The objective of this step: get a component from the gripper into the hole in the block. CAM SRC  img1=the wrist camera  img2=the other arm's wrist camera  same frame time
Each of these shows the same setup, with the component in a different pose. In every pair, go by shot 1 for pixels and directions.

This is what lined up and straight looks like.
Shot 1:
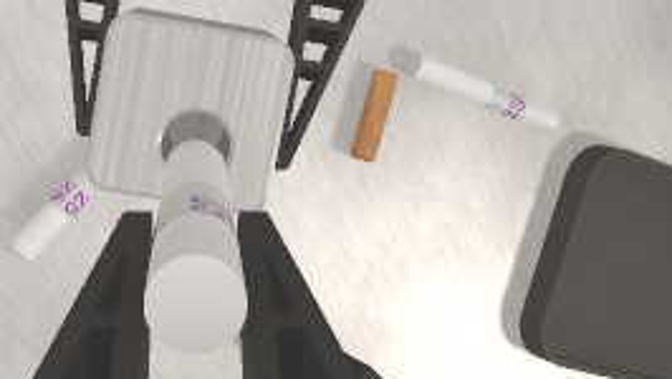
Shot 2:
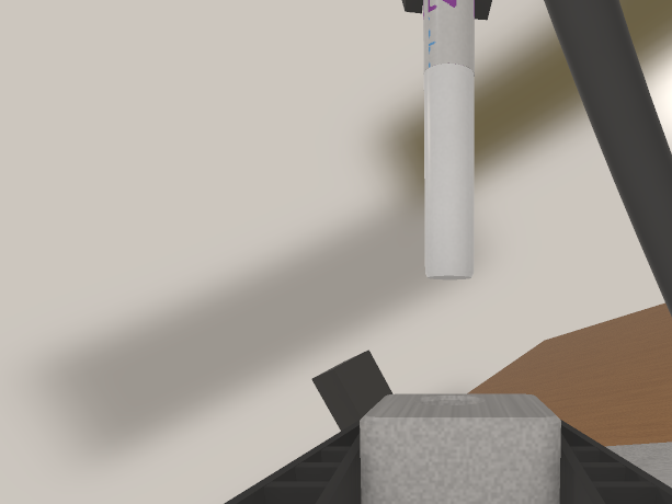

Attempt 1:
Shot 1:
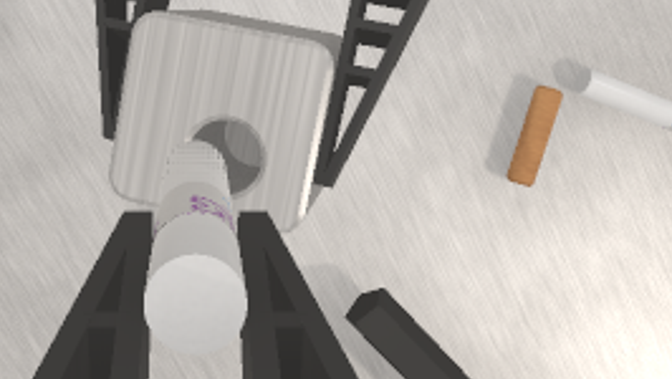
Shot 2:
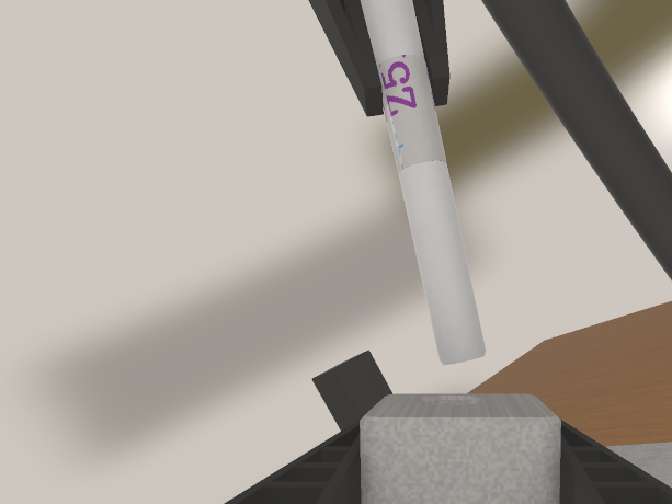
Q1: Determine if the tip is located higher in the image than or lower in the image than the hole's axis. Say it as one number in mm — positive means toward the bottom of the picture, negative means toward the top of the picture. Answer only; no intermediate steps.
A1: 0.9
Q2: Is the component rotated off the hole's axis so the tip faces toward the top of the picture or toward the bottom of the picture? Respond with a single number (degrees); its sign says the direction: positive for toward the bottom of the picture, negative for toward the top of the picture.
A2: -1
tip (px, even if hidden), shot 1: [195, 169]
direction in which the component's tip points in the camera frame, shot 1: [0.00, -0.18, 0.98]
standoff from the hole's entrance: 8.9 mm

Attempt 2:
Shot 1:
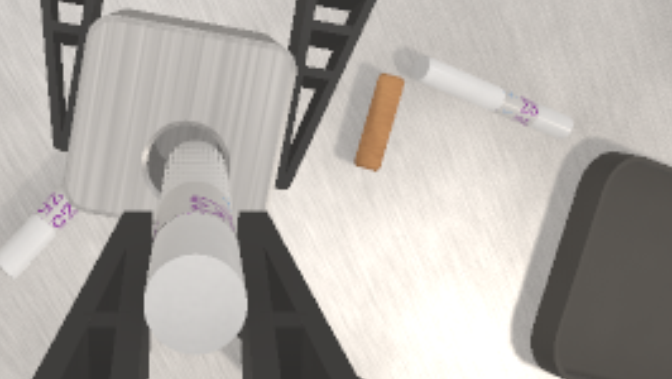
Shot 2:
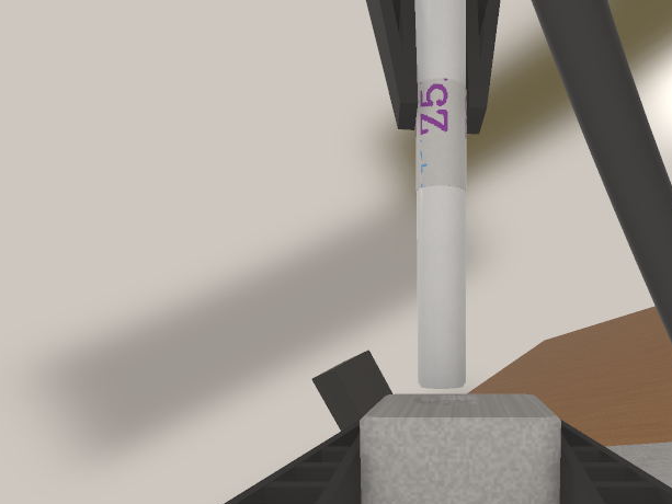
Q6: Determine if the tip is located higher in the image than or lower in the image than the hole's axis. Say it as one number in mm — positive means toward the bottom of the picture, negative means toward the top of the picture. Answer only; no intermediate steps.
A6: 0.4
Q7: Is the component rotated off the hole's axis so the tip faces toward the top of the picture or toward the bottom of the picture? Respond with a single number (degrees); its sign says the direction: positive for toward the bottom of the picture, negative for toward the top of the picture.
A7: 0
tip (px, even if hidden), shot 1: [195, 169]
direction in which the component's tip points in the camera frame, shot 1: [0.00, -0.18, 0.98]
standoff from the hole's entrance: 3.1 mm

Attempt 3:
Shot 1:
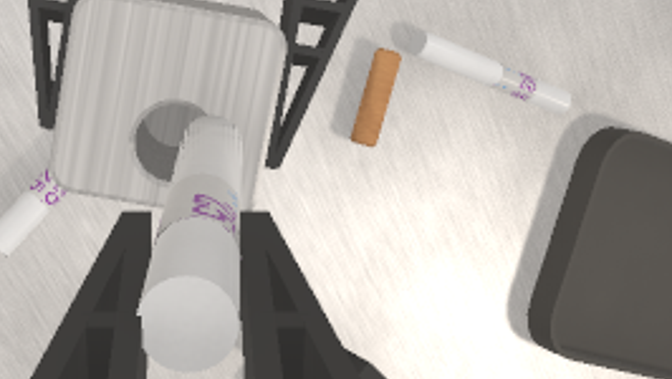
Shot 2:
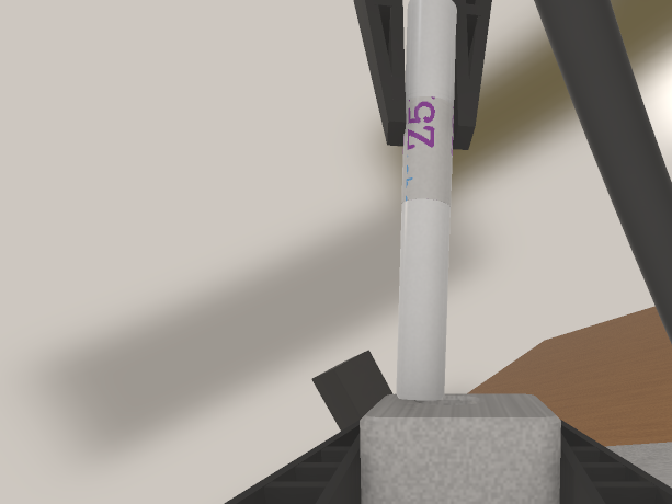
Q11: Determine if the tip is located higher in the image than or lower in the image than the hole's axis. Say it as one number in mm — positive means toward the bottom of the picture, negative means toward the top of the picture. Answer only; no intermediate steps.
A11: -0.1
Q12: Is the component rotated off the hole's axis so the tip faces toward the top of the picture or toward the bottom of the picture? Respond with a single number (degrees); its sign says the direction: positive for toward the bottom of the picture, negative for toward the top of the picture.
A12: -3
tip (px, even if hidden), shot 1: [211, 143]
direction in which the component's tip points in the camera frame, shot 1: [0.04, -0.26, 0.97]
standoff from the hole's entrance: 0.5 mm

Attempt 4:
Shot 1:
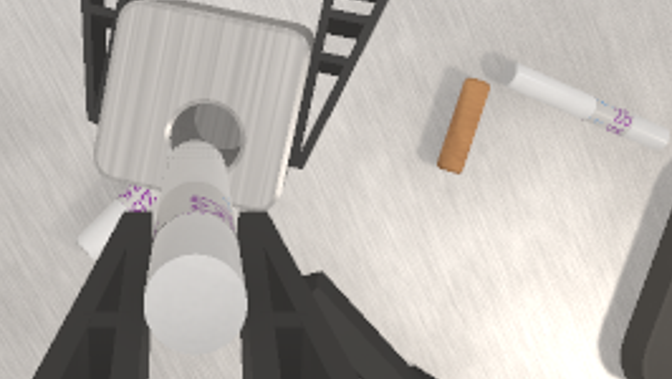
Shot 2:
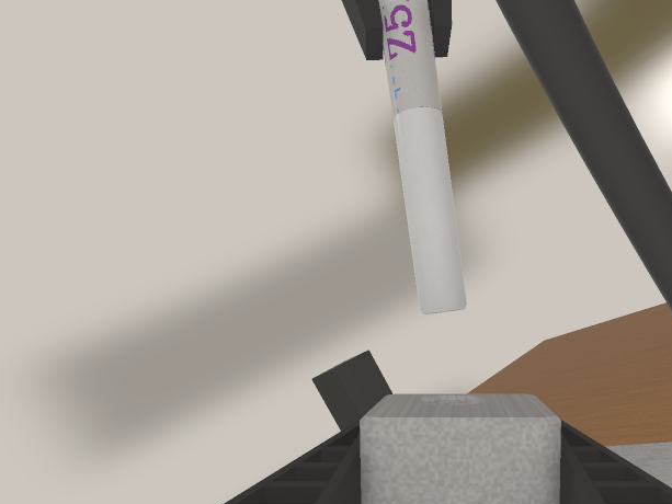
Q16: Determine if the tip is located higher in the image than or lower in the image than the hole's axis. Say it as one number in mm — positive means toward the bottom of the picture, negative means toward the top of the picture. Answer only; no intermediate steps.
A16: 2.8
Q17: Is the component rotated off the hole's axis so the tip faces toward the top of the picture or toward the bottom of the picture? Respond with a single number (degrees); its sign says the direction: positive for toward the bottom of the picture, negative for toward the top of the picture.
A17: -1
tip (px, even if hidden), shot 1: [195, 169]
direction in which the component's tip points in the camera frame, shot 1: [0.00, -0.18, 0.98]
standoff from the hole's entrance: 19.7 mm
